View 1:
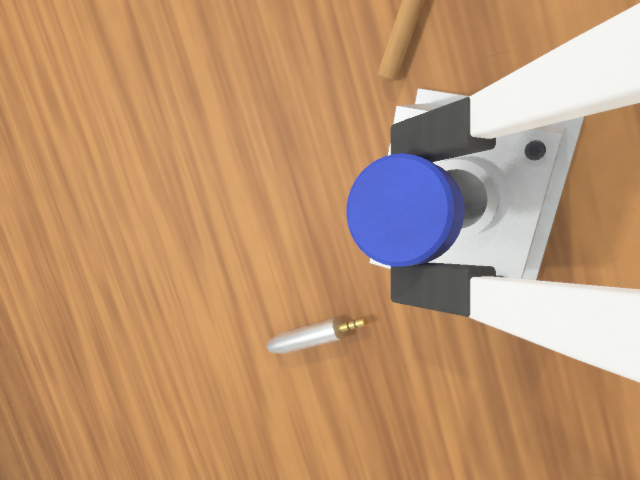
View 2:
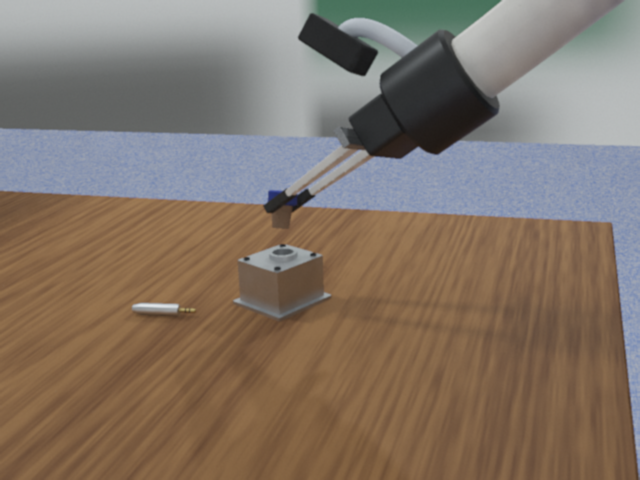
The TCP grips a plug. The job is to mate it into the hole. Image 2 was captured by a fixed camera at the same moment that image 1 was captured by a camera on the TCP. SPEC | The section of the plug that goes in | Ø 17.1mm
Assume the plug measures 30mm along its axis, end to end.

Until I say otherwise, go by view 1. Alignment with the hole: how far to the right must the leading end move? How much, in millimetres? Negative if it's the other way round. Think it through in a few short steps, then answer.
Leading end at (435,215), hole at (456,199)
Gap along the axis ≈ 20.8 mm
Pushed straight in, it lands at (453,200)
Its miss has a component of 2.6 px to the left
Scale that way ≈ 3.42 px/mm
Offset = 2.6 / 3.42 = 0.8 mm
Final answer: 0.8
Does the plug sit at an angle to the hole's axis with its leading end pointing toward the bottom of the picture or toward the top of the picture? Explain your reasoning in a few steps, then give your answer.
Leading end at (435,215)
30 mm back along its center line: (396,210)
If it were straight, that would be at (400,246)
The difference has a component of 34.1 px toward the top of the picture
At about 4.57 px/mm, that's 34.1 / 4.57 = 7.5 mm
Its tail end leans asin(7.5 / 30) = 14° that way, so its leading end points toward the bottom of the picture
Final answer: Down
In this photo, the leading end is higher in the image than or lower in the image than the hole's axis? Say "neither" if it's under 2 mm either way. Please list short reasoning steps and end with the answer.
Leading end at (435,215), hole at (456,199)
Gap along the axis ≈ 20.8 mm
Pushed straight in, it lands at (453,200)
Its miss has a component of 1.8 px toward the bottom of the picture
Scale that way ≈ 3.32 px/mm
Offset = 1.8 / 3.32 = 0.5 mm
Final answer: neither
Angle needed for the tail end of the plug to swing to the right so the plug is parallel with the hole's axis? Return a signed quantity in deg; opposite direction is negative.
3
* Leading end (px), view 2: (280,227)
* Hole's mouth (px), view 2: (283,251)
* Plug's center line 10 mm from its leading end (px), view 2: (281,215)
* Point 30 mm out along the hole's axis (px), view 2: (281,217)
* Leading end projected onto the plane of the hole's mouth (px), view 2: (281,251)
